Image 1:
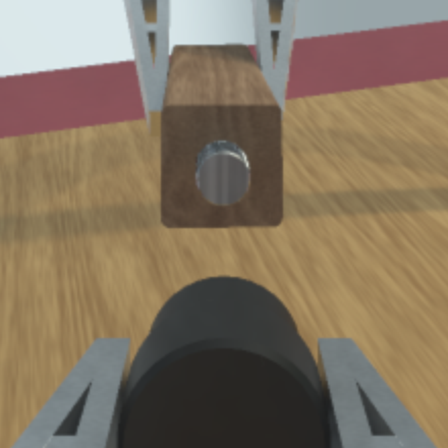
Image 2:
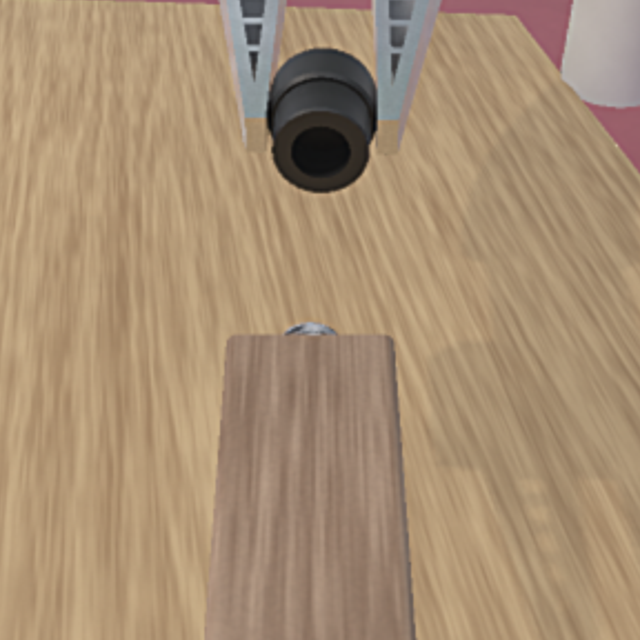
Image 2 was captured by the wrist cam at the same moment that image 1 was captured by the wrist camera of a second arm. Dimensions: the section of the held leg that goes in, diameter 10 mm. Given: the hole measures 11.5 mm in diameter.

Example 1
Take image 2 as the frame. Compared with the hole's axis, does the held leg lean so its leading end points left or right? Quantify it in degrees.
left, 2 degrees
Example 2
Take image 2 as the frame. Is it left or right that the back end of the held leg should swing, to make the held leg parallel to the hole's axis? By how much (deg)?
left, 2 degrees
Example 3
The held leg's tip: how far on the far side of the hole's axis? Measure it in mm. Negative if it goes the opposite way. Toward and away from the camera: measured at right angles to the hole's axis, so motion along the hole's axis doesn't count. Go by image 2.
-4.5
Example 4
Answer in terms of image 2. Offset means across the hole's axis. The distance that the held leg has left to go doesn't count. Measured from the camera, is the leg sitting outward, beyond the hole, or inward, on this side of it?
Inward
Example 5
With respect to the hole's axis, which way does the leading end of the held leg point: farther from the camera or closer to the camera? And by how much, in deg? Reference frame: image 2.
closer, 2 degrees
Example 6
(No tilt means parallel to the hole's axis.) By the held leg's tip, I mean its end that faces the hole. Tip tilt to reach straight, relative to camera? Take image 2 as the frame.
2° away from the camera.
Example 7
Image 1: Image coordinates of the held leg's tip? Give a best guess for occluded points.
(223, 179)
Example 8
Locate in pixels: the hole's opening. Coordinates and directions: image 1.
(223, 352)
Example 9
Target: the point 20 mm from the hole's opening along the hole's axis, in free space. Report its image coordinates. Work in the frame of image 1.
(223, 293)
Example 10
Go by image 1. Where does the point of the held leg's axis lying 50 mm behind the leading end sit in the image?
(216, 127)
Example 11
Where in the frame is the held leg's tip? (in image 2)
(310, 346)
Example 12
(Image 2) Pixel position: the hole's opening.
(320, 152)
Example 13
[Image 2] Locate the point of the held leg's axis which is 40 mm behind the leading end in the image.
(310, 566)
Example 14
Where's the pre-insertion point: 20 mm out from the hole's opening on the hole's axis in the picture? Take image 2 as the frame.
(317, 209)
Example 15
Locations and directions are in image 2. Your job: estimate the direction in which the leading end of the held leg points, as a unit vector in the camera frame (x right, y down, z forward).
[0.00, -0.55, 0.83]
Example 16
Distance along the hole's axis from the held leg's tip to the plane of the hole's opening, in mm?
64.2 mm
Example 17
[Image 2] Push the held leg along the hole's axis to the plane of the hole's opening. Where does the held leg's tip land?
(321, 131)
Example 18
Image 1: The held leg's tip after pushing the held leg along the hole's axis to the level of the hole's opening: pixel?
(223, 315)
